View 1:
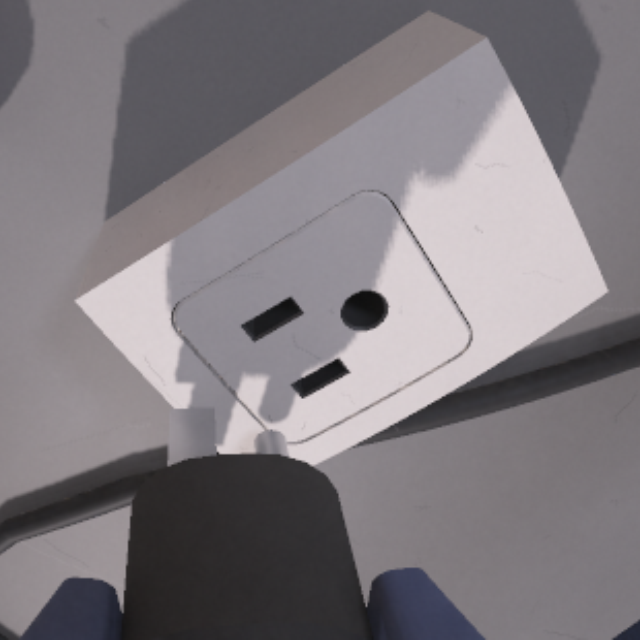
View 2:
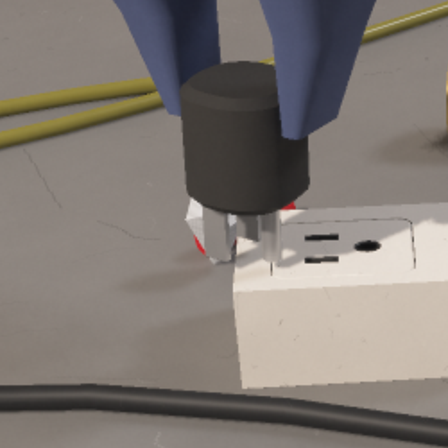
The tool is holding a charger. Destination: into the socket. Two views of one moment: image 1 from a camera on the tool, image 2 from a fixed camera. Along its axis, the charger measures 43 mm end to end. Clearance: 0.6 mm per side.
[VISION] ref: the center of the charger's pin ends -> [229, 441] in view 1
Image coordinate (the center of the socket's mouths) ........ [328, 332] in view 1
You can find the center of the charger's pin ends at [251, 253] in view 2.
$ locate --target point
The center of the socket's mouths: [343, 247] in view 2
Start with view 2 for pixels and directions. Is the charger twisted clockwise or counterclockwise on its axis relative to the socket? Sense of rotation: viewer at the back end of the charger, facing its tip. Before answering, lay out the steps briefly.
Across its tip, its midline runs from [223, 246] to [280, 261]
Matched to the socket, that would run from [216, 254] to [286, 253]
So it's rolled about 33° clockwise
Answer: clockwise
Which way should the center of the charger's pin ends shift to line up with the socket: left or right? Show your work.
Tip at [251, 253], socket at [343, 247]
Gap along the axis ≈ 2.7 mm
Pushed straight in, it lands at [252, 264]
Its miss has a component of 91.2 px left
Scale that way ≈ 4.21 px/mm
Offset = 91.2 / 4.21 = 21.7 mm
Answer: right
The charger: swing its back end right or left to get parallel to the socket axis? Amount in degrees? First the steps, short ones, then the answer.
Tip at [251, 253]
30 mm back along its center line: [245, 135]
If it were straight, that would be at [240, 135]
The difference has a component of 5.1 px right
At about 4.41 px/mm, that's 5.1 / 4.41 = 1.2 mm
Its back end leans asin(1.2 / 30) = 2° that way, so its tip points left
Answer: left, 2°
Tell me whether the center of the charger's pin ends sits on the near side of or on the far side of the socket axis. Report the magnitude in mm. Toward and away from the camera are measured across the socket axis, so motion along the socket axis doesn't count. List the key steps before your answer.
View 2: tip at [251, 253], socket at [343, 247]
View 1: tip at [229, 441], socket at [328, 332]
Let g be the gap along the axis, d the offset away from view 2's camera, and s the offset to the right in view 2
s ≈ -21.7 mm
In view 2 it looks -0.2 mm out along the axis: 0.91 g + 0.42 d + 0.01 s = -0.2
In view 1 it looks 12.7 mm out along the axis: 0.57 g - 0.76 d - 0.31 s = 12.7
Solving: g = 2.7 mm, d = -5.8 mm
Answer: near side, 5.8 mm
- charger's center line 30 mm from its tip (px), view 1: [242, 606]
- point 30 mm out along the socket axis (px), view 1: [366, 490]
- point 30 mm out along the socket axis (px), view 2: [334, 130]
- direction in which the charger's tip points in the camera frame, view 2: [-0.03, 0.86, 0.50]
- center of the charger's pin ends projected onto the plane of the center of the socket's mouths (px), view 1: [229, 429]
